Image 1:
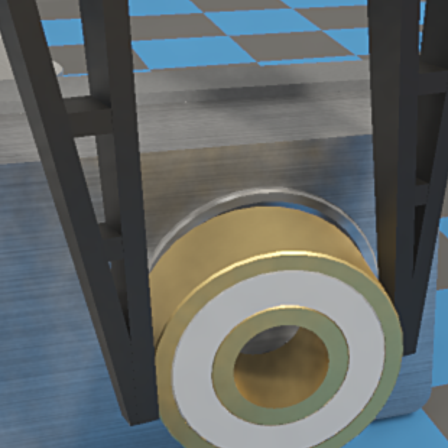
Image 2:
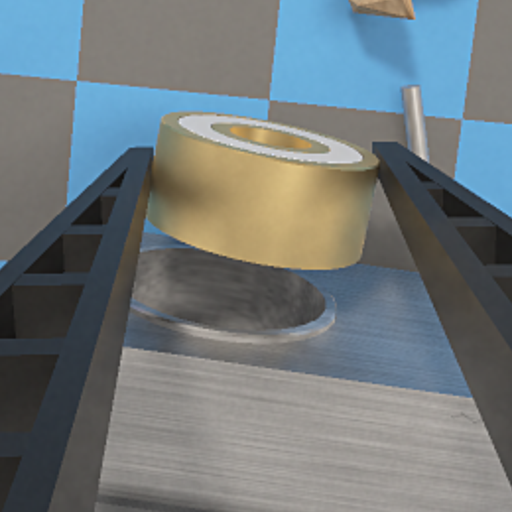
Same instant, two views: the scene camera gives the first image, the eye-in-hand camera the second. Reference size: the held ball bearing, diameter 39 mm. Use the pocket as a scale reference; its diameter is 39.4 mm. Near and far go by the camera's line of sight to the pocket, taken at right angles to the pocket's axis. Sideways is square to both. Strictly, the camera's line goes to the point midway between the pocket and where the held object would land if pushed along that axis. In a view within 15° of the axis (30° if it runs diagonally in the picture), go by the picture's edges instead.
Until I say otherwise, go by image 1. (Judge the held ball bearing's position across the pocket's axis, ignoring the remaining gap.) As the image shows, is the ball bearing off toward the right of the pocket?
No
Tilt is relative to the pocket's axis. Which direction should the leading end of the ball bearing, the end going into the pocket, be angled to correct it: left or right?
left
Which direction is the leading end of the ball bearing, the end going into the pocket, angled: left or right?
right
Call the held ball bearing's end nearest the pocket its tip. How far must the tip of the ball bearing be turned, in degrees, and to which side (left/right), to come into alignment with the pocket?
3 degrees, left
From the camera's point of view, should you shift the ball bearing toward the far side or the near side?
The far side
